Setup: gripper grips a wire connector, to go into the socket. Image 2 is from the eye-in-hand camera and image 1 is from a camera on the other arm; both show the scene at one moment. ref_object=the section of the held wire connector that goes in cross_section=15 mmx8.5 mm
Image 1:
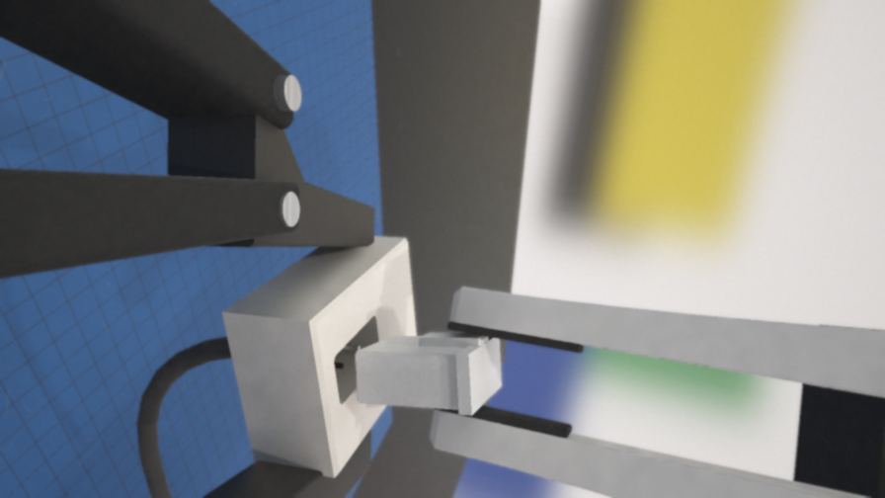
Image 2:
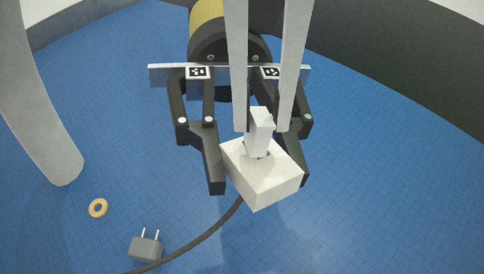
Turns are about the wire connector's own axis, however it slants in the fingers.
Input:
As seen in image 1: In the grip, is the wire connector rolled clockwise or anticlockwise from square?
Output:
anticlockwise
